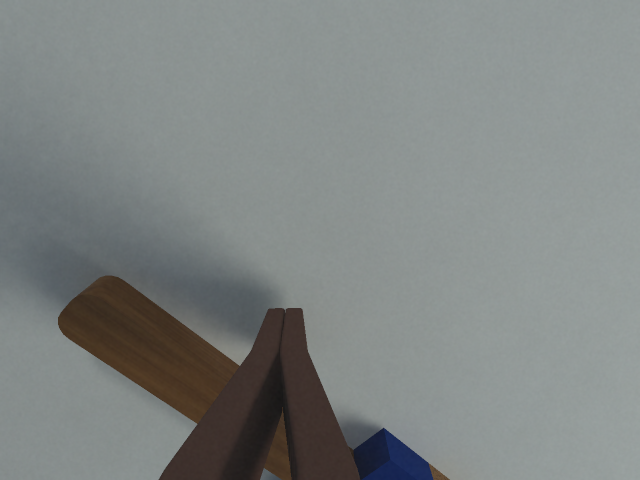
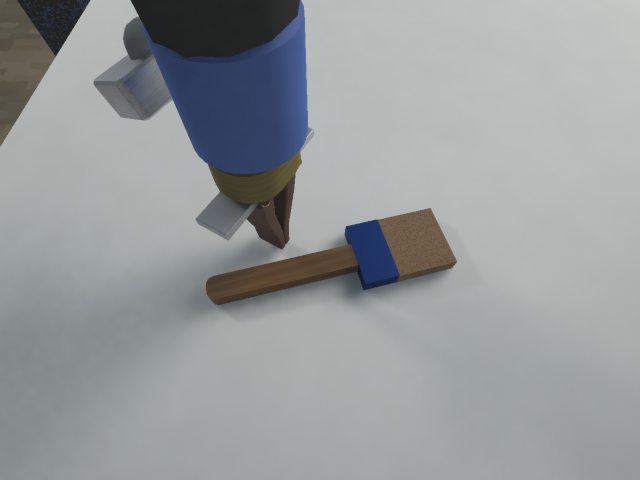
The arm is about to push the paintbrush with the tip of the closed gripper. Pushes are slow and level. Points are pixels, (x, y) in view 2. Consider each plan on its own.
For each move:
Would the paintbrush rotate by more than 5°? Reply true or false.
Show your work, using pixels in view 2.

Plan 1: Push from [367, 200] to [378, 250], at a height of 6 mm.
Center of mass: [354, 257]
Looking along the push, its line passes 19 mm left of the center of mass.
Pushing on the left turns it clockwise.
Answer: true

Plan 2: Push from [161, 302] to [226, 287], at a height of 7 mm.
Center of mass: [354, 257]
The line of the push goes through the center of mass.
That leaves almost no lever to turn it.
Answer: false
